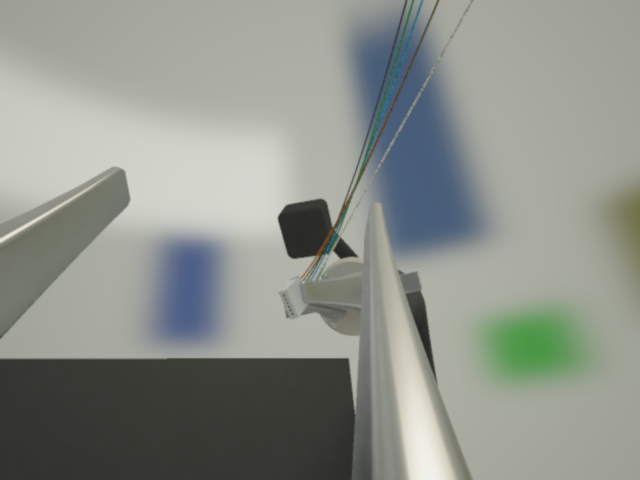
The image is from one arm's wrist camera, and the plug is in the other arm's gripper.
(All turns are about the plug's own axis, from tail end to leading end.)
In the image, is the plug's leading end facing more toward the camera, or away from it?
Toward
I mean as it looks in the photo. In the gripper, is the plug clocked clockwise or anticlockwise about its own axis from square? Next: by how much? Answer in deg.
Anticlockwise, 6°
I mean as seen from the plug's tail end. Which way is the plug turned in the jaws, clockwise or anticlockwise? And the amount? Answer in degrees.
Clockwise, 6°
